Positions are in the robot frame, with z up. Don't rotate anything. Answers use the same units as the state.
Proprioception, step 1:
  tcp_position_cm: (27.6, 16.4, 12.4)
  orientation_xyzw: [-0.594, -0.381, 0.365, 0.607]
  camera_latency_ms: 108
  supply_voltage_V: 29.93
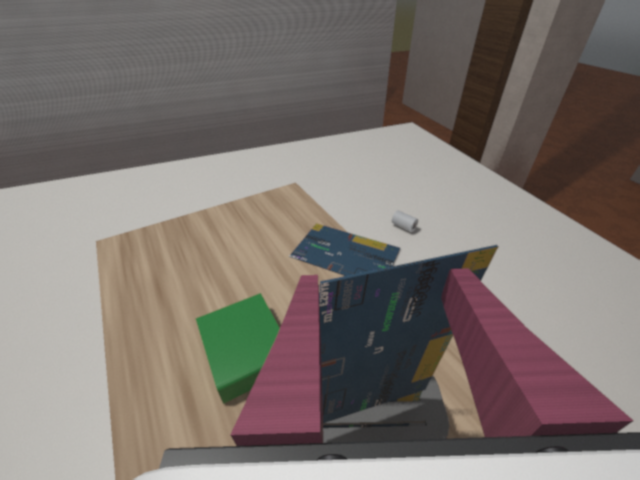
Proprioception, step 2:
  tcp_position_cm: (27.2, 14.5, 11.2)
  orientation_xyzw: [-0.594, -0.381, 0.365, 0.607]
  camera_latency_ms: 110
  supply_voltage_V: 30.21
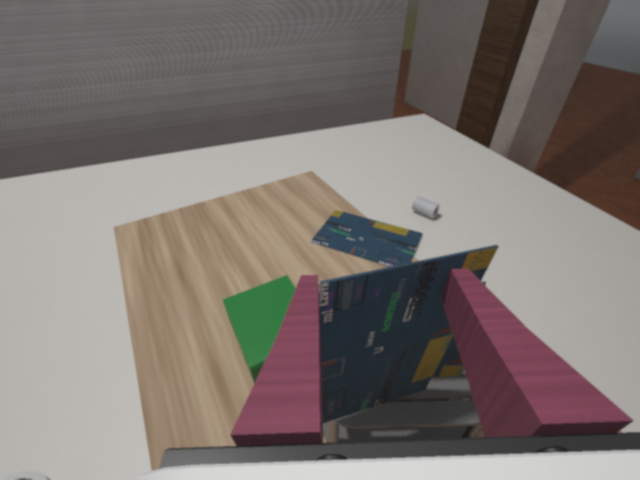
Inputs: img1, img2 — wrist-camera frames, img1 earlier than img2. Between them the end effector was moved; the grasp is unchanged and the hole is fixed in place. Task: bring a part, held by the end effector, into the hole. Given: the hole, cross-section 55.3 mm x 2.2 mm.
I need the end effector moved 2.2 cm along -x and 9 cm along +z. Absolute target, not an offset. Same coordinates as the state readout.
(25.0, 14.5, 20.2)
